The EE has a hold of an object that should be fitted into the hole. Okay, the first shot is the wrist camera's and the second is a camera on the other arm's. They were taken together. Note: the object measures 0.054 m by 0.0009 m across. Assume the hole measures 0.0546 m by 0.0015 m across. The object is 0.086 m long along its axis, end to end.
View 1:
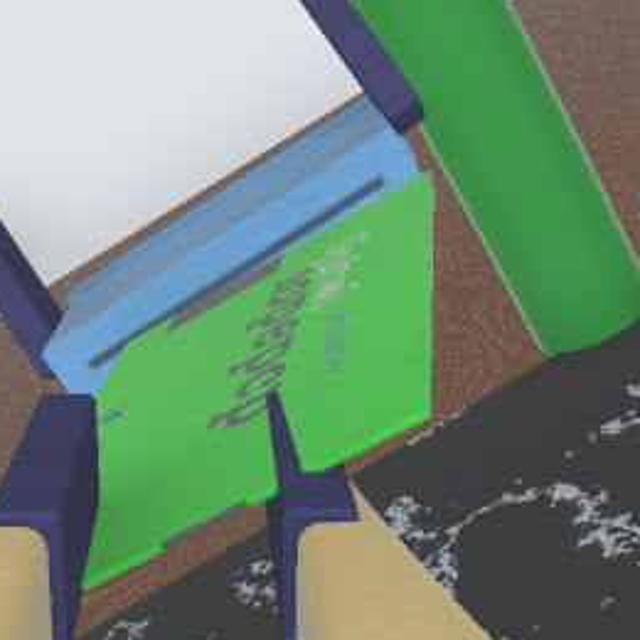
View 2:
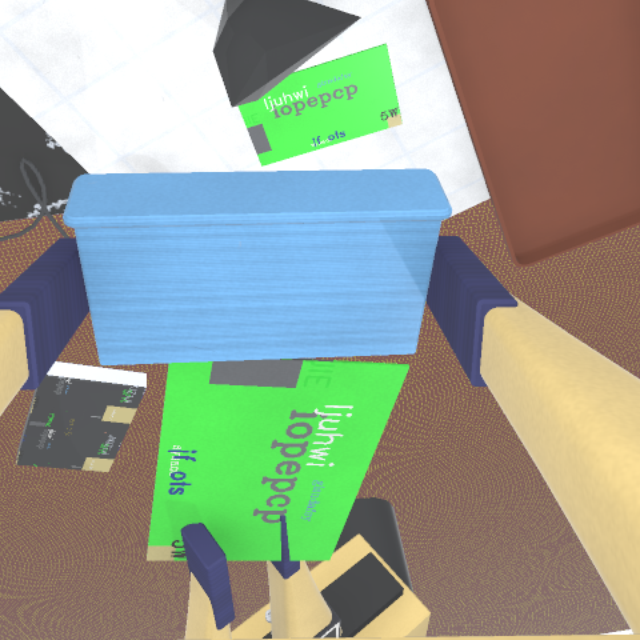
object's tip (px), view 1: [274, 261]
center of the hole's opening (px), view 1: [232, 277]
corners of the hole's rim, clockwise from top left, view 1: [91, 361], [374, 180], [380, 188], [96, 368]
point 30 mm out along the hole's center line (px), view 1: [226, 327]
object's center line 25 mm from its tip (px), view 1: [252, 318]
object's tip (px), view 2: [293, 358]
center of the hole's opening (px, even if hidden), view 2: [259, 339]
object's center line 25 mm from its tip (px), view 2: [274, 429]
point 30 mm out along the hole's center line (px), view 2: [258, 428]
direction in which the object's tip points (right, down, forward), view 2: [0.18, -0.79, -0.59]
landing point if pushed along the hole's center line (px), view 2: [294, 337]
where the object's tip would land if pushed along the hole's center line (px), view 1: [273, 252]
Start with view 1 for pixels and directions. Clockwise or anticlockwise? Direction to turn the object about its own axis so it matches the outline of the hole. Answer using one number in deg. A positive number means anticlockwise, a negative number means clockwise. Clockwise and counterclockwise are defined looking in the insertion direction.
1
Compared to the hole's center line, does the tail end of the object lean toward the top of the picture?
no
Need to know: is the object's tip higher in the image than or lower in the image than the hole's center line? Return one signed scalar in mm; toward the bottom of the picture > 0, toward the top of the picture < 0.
-3.9
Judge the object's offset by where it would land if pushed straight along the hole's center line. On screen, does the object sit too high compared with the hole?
Yes
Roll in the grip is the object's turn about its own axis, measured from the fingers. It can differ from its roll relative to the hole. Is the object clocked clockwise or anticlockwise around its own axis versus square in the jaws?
anticlockwise
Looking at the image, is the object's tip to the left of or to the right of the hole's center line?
right
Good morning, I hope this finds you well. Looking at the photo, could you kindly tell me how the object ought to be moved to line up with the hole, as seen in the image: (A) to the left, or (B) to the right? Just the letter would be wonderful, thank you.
A
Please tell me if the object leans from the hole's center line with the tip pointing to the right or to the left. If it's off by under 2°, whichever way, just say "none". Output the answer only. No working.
right
